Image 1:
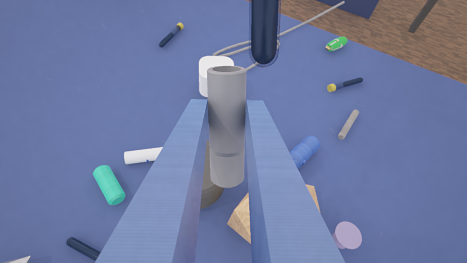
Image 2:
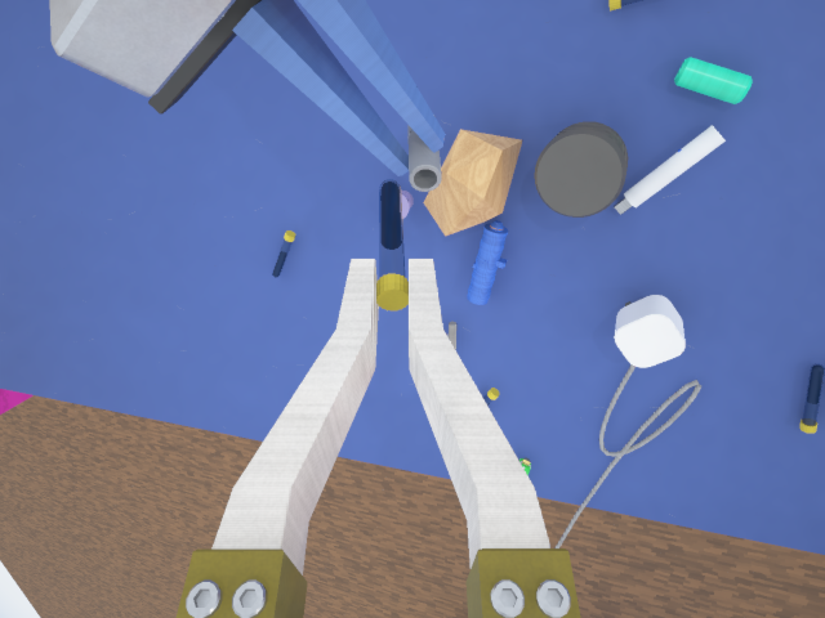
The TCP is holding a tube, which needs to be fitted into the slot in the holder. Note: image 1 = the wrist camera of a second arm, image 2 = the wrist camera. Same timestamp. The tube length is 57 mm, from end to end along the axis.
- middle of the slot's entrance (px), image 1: [226, 69]
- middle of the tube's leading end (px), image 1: [263, 66]
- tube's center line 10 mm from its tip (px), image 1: [264, 28]
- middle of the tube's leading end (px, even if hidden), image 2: [390, 183]
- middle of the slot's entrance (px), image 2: [425, 179]
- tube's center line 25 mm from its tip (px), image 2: [391, 228]
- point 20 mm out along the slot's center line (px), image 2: [427, 214]
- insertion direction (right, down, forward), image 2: [-0.02, -0.77, 0.63]
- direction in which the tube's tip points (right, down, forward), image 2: [-0.04, -0.77, 0.63]
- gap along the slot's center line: 0.002 m
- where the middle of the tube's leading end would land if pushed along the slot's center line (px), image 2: [390, 180]
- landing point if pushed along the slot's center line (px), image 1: [263, 74]
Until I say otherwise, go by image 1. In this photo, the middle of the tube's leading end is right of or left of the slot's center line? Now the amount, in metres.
0.011 m right
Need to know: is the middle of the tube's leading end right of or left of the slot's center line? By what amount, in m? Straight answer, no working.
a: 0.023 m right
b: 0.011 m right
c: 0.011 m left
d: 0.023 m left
b
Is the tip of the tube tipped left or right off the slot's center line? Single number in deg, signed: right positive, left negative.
1
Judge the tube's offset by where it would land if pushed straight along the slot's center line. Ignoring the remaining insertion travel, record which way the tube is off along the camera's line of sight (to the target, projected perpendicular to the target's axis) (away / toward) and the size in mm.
Toward, 8 mm
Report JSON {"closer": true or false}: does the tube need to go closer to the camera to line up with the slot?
{"closer": false}
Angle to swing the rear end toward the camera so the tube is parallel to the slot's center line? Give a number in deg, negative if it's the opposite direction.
1
